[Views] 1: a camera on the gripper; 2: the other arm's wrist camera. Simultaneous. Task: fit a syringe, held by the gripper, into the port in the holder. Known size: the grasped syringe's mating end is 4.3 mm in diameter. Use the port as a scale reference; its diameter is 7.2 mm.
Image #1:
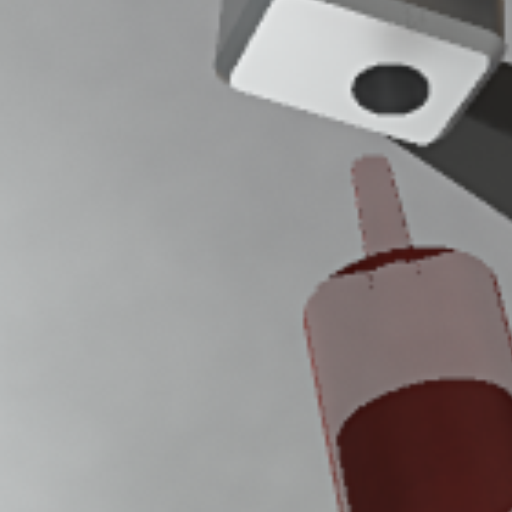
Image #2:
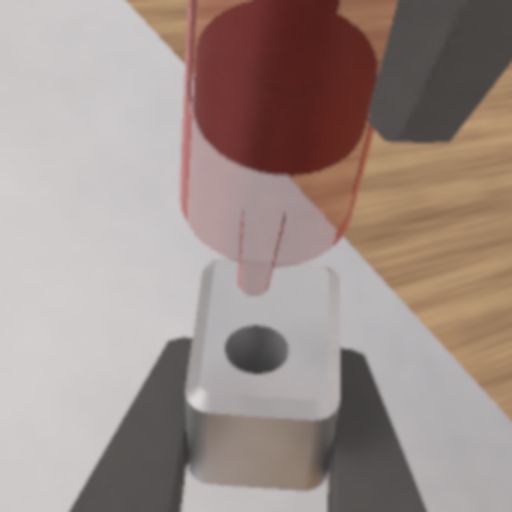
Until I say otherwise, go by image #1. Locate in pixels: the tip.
[370, 167]
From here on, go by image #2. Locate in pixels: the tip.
[253, 282]
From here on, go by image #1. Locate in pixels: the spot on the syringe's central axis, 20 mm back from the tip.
[412, 357]
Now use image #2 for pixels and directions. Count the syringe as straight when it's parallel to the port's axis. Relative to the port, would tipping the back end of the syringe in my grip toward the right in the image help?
No
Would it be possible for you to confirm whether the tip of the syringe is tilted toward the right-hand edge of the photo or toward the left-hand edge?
It is tilted toward the left-hand edge.
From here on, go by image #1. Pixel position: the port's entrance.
[391, 90]
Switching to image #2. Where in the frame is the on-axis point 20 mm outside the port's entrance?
[264, 216]
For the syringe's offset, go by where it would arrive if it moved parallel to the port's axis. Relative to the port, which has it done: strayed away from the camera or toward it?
away
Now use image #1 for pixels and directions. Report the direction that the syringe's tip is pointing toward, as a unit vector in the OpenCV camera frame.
[-0.23, -0.80, 0.55]
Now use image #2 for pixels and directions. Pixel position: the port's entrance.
[256, 349]
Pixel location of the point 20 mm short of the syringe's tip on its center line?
[272, 160]
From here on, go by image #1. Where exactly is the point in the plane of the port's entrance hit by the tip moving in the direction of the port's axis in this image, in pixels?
[372, 90]
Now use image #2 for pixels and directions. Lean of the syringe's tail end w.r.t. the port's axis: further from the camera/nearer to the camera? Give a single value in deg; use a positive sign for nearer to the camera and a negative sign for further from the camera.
10
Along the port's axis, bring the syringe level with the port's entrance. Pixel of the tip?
[250, 338]
